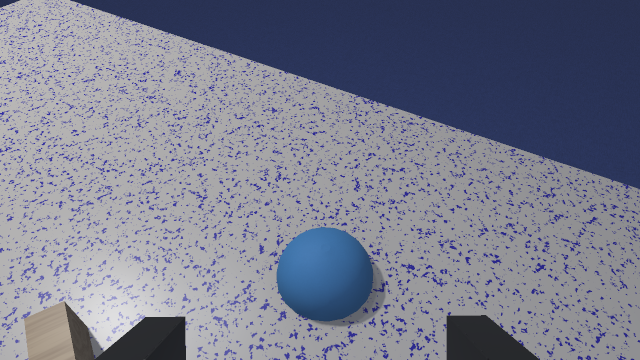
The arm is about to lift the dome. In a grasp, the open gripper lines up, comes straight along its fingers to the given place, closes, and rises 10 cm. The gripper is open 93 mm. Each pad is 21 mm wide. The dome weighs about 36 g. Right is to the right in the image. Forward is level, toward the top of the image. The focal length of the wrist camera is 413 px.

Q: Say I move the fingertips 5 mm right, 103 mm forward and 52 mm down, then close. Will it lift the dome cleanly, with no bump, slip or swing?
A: No.

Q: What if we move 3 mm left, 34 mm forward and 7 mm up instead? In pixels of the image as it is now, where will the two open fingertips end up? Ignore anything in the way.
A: (194, 254) and (425, 253)
